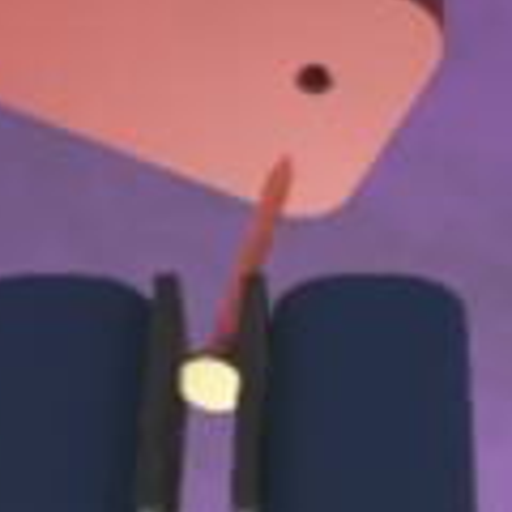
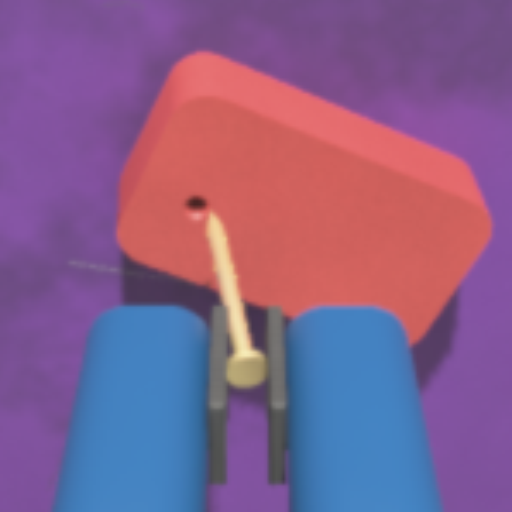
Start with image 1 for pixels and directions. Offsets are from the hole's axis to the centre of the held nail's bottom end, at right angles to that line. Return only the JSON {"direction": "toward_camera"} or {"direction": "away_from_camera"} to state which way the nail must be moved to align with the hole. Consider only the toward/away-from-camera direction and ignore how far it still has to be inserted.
{"direction": "toward_camera"}

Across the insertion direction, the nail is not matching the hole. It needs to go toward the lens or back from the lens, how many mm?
Toward the lens, 3.0 mm.

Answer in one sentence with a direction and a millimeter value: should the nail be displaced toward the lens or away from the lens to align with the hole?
It should be displaced 3.0 mm toward the lens.

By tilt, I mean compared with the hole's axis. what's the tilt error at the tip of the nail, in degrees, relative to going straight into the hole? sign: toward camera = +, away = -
-5.9°

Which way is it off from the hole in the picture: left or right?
Left

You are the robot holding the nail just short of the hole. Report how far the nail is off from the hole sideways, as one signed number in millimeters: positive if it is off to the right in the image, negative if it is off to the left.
-1.3 mm

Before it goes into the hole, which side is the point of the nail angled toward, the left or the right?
It's angled toward the right.

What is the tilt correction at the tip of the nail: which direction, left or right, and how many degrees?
Left, 6.4°

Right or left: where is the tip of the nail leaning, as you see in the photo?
right
